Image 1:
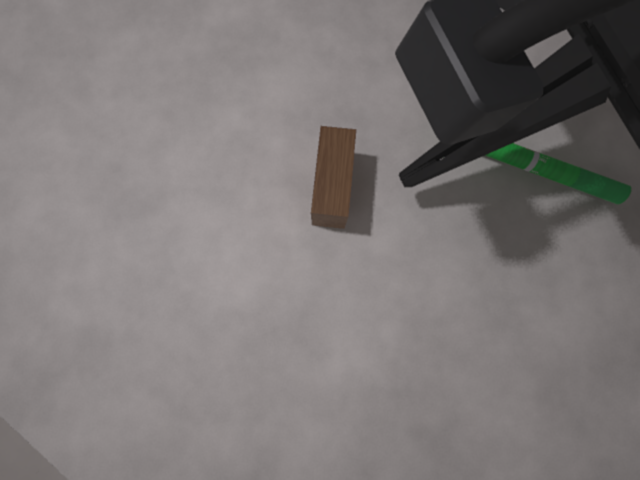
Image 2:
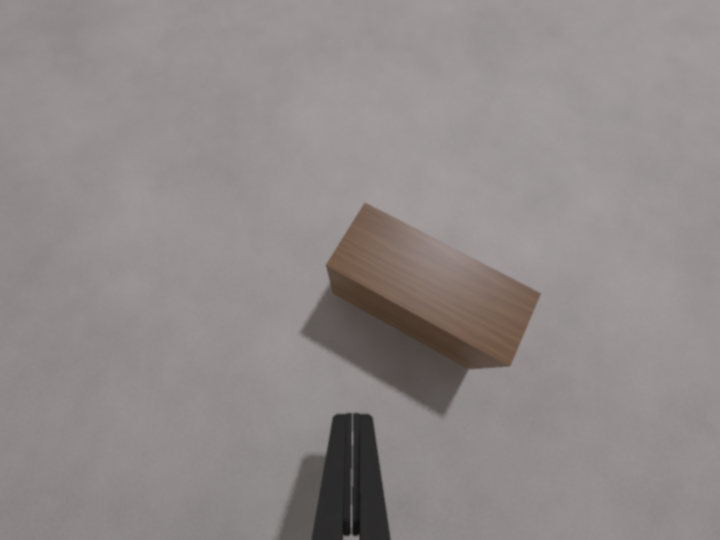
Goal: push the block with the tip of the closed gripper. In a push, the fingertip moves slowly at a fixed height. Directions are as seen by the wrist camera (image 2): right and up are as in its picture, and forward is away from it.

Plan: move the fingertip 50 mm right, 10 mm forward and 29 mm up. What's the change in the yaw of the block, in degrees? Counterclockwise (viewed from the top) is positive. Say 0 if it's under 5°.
24
